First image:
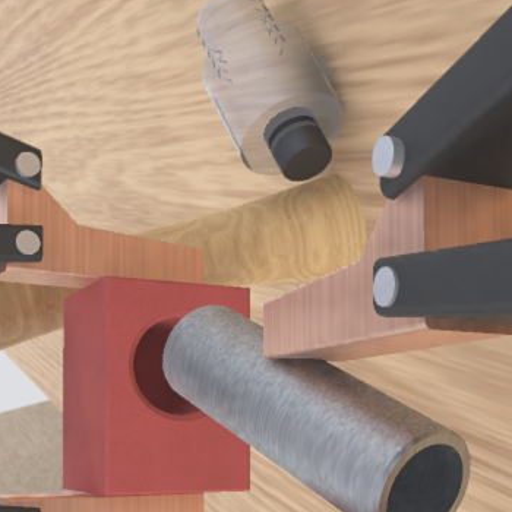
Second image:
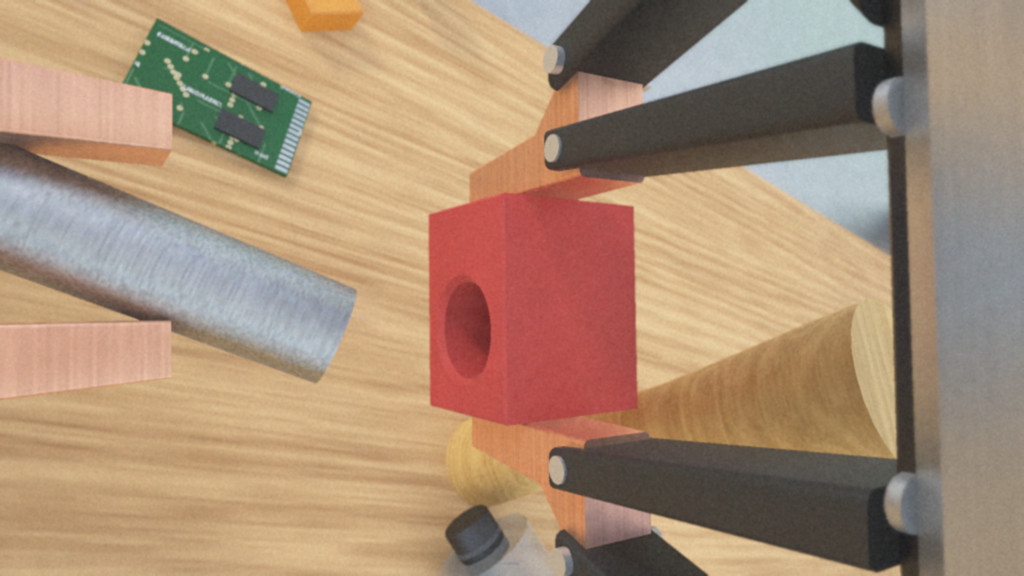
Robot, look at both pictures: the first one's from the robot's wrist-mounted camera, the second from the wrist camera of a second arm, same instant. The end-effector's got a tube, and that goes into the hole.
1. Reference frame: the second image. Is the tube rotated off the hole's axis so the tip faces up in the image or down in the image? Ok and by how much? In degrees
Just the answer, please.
24° down

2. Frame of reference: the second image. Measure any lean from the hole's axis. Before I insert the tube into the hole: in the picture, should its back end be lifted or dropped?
Dropped

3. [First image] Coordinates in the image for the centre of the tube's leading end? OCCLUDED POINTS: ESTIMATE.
(207, 352)

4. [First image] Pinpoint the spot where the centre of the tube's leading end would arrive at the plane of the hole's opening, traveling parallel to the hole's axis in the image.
(152, 365)

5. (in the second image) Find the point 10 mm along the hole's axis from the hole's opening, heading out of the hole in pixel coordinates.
(417, 331)

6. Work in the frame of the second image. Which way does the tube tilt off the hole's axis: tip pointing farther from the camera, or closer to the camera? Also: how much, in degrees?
10° closer

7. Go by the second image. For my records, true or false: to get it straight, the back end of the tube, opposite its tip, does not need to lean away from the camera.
True

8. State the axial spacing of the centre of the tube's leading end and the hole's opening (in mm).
28.5

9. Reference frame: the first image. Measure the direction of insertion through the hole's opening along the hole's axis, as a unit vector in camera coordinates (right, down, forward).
[-0.49, 0.04, 0.87]

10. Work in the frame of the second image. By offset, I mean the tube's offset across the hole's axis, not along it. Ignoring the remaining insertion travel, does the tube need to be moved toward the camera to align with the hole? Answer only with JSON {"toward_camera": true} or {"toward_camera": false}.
{"toward_camera": false}

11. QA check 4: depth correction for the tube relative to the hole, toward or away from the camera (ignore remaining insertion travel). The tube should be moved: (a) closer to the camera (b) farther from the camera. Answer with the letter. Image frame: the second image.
b

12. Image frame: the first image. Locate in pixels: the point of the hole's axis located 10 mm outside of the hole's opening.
(201, 362)

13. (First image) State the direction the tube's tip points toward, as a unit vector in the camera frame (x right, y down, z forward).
[-0.60, -0.36, 0.71]

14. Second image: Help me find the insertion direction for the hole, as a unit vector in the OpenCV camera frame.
[0.83, 0.01, 0.55]

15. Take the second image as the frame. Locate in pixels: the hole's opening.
(461, 330)

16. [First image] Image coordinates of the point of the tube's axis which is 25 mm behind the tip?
(289, 405)

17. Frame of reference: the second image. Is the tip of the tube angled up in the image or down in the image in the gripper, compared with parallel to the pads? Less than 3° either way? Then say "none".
Down

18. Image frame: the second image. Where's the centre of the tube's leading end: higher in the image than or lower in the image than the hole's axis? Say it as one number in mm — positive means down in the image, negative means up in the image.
0.2

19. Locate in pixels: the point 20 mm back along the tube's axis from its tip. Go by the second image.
(217, 289)

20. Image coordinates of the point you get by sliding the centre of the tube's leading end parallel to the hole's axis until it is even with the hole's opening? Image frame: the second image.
(477, 330)

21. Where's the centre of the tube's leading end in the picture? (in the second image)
(335, 335)

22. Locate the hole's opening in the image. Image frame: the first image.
(182, 365)

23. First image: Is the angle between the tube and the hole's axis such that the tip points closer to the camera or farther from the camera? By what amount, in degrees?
5° closer

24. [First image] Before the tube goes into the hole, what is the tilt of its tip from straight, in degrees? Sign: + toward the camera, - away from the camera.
+5°

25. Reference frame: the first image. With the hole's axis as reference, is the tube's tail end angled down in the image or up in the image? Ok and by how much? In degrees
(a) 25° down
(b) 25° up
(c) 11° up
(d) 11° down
a

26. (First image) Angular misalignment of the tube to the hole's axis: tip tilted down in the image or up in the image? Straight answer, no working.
Up
